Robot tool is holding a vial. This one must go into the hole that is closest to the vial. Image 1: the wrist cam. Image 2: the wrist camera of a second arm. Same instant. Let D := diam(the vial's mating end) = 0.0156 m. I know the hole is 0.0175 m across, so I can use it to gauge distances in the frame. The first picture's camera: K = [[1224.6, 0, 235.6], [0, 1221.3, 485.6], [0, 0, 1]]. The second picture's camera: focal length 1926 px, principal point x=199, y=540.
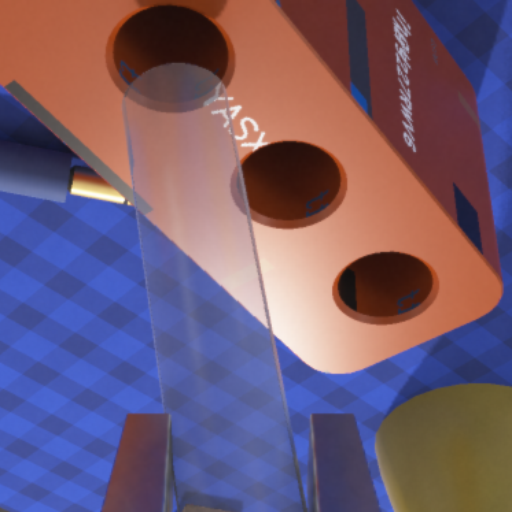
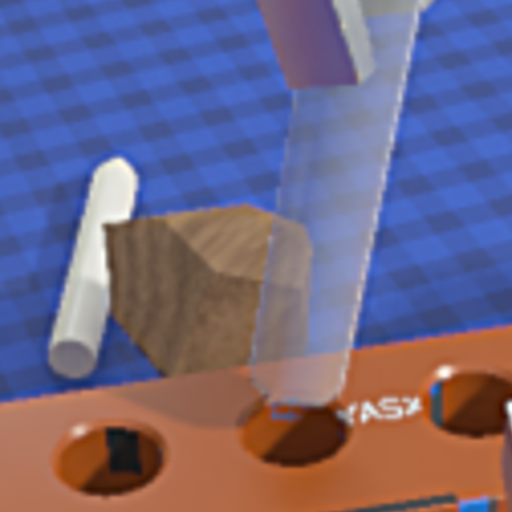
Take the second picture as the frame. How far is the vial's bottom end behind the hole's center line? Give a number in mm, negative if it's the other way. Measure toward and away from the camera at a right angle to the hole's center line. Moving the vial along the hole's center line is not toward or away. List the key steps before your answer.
The second picture: leading end at x=295, y=382, hole at x=293, y=427
The first picture: leading end at x=173, y=99, hole at x=170, y=60
Let g be the gap along the axis, d the offset away from the second picture's camera, and s the offset to the right in the second picture
s ≈ 0.4 mm
In the second picture it looks 7.4 mm out along the axis: 0.76 g + 0.65 d = 7.4
In the first picture it looks 5.4 mm out along the axis: 0.6 g - 0.42 d + 0.68 s = 5.4
Solving: g = 9.1 mm, d = 0.8 mm
=> 0.8

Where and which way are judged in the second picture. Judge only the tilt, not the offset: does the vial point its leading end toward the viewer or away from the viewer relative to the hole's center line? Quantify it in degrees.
Toward, 5°

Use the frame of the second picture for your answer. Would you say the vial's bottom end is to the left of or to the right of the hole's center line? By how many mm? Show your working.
Leading end at x=295, y=382, hole at x=293, y=427
Gap along the axis ≈ 9.1 mm
Pushed straight in, it lands at x=296, y=424
Its miss has a component of 2.3 px to the right
Scale that way ≈ 6.01 px/mm
Offset = 2.3 / 6.01 = 0.4 mm
=> Right, 0.4 mm

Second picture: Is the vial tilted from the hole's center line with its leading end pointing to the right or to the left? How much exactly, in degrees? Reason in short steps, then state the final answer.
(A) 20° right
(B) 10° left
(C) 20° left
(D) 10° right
Leading end at x=295, y=382
50 mm back along its center line: x=346, y=102
If it were straight, that would be at x=288, y=116
The difference has a component of 59.0 px to the right
At about 6.85 px/mm, that's 59.0 / 6.85 = 8.6 mm
Its tail end leans asin(8.6 / 50) = 10° that way, so its leading end points to the left
=> B

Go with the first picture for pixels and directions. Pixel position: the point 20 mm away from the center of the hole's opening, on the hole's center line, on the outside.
x=164, y=150

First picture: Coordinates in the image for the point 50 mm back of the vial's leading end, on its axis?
x=221, y=387

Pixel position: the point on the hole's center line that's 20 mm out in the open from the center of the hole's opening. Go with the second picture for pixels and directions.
x=291, y=332

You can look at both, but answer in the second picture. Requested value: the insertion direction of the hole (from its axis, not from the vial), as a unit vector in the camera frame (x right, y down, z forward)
[0.05, 0.72, 0.69]

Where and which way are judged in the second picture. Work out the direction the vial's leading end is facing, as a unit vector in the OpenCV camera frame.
[-0.12, 0.77, 0.62]

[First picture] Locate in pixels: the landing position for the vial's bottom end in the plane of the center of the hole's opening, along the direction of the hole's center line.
x=176, y=60

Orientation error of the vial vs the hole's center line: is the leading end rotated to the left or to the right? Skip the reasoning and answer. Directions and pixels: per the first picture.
Left

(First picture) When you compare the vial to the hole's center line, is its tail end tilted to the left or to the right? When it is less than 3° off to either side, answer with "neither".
Right
